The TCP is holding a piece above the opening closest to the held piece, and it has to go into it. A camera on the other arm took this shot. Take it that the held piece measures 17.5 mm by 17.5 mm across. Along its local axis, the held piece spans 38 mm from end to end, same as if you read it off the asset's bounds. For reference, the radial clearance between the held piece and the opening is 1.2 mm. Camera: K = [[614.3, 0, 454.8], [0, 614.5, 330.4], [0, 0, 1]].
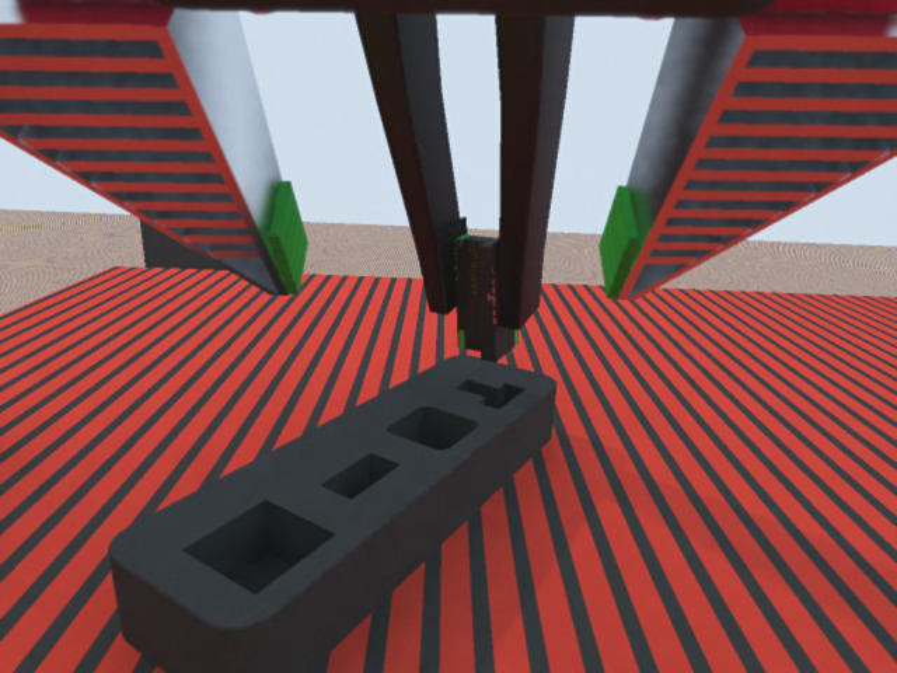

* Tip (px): [484, 348]
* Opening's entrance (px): [486, 390]
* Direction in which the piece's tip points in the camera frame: [0.03, 0.93, 0.37]
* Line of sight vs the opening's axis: 66°
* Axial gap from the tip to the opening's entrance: 13 mm
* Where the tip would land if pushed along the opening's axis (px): [482, 383]
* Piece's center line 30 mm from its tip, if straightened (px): [489, 262]

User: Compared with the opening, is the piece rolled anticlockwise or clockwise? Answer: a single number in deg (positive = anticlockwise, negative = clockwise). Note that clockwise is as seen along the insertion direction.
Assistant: 2

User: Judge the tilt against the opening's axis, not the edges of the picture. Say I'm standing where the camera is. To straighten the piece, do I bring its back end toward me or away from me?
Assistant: Away

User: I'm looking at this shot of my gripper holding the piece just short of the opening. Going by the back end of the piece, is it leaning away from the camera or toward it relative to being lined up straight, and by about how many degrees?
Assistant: Toward the camera, 3°

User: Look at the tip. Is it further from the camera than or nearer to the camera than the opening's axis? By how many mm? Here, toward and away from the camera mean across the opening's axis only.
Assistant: Further, 6 mm

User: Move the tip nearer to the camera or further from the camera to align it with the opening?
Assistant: Nearer

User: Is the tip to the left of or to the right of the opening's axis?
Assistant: Left

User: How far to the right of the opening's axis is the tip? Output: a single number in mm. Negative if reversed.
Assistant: -2

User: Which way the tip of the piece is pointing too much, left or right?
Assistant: It points too much to the right.

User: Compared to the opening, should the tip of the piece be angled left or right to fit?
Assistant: Left.
